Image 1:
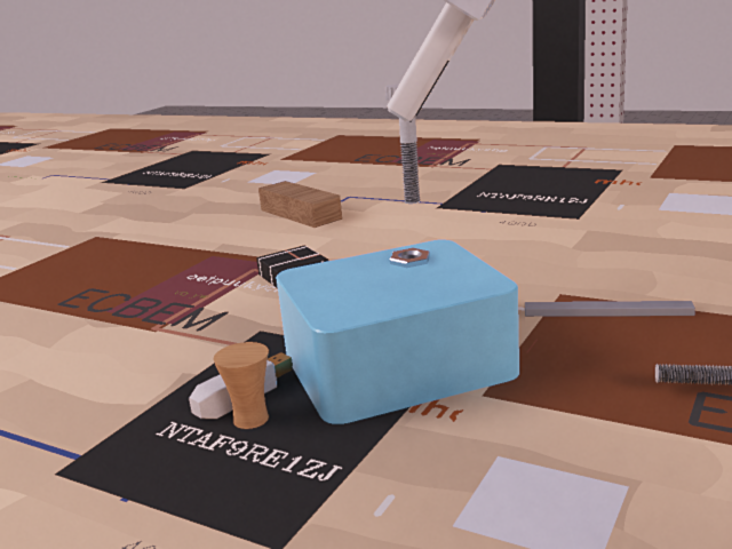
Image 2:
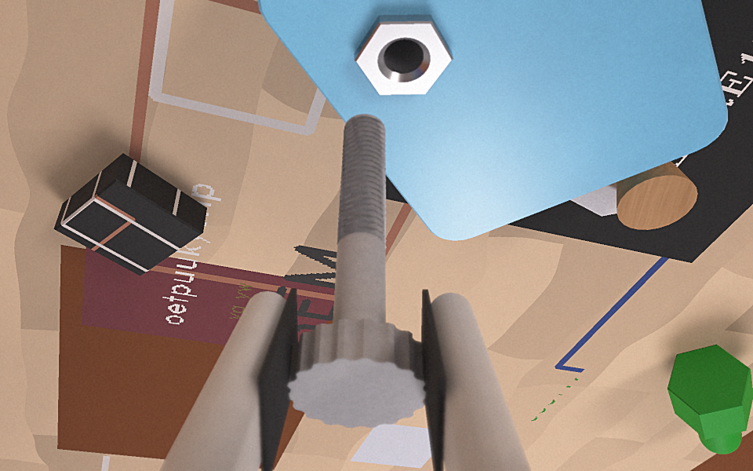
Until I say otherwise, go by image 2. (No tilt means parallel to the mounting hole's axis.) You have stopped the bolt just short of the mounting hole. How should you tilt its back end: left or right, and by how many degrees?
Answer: Right, 3°
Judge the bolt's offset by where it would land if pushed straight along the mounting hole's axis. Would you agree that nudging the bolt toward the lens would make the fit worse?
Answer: Yes
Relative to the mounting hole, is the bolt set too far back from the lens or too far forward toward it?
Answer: Too far forward toward the lens, 2.2 mm.
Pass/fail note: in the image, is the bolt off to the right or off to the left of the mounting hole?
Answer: Off to the left
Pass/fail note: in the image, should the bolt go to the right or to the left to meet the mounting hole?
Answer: To the right
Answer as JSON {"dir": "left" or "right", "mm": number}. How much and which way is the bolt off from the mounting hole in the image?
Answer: {"dir": "left", "mm": 8.9}
